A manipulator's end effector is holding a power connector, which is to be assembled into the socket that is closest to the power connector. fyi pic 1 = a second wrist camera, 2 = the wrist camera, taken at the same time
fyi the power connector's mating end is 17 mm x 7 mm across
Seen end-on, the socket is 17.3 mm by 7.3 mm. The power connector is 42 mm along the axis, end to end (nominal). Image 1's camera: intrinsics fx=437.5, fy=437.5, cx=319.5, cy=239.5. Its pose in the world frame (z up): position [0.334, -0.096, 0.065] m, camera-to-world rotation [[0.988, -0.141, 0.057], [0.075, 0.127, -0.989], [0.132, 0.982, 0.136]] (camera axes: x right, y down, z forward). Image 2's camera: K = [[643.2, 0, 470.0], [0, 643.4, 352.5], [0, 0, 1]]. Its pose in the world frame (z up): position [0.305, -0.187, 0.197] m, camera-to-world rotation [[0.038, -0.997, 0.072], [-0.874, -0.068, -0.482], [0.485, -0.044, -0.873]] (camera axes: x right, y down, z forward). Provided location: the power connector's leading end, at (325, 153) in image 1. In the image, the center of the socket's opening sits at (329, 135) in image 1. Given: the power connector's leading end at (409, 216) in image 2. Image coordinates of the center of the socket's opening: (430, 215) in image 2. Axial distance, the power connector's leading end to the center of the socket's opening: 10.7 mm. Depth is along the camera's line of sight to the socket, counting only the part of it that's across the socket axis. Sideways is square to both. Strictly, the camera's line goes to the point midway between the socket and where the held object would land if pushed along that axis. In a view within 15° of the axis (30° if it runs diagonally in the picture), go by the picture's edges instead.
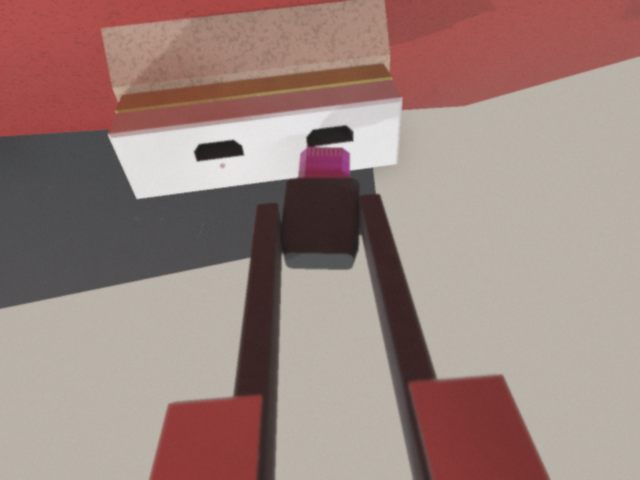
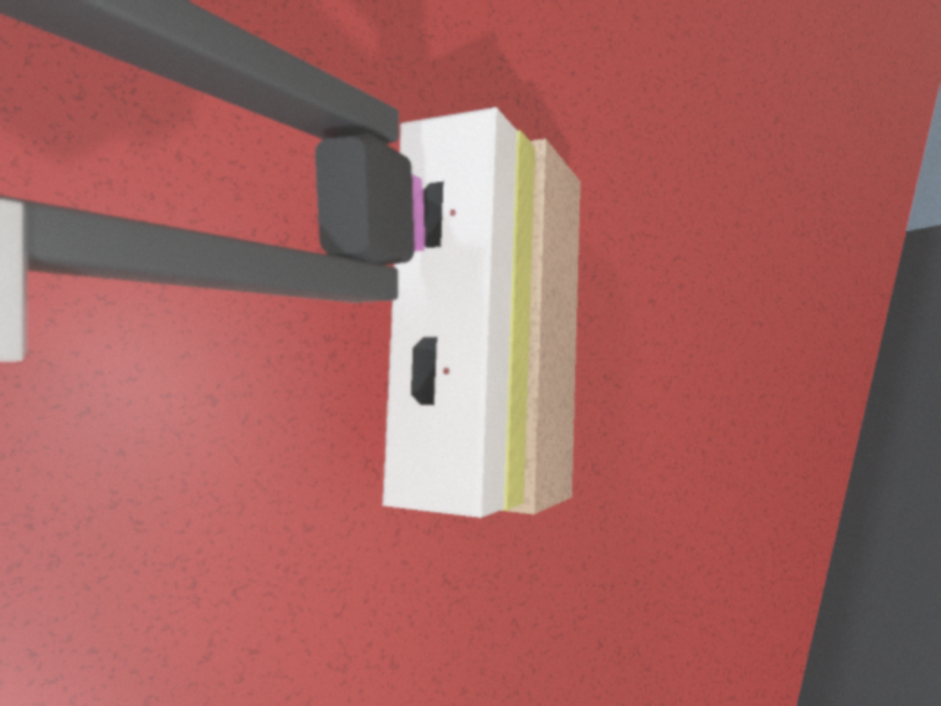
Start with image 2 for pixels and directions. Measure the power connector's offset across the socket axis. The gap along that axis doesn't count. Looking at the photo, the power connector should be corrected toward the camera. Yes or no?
No
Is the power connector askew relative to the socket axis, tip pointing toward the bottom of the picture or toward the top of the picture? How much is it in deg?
up, 3 deg
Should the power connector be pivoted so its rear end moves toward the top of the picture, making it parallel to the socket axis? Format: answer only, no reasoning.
yes
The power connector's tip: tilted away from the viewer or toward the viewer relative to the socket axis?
away
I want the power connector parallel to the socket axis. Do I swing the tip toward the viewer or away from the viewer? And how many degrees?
toward, 18 deg
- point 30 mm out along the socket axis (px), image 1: (345, 186)
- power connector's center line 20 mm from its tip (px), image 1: (322, 201)
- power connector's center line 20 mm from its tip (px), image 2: (382, 208)
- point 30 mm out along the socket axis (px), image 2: (363, 176)
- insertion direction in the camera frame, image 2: [0.42, 0.08, 0.91]
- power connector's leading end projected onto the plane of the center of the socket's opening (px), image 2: (430, 227)
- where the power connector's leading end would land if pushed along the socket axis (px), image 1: (320, 137)
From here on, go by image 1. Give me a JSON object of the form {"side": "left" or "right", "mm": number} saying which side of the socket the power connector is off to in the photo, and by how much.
{"side": "left", "mm": 3.2}
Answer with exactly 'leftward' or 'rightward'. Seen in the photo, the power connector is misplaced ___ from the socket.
leftward
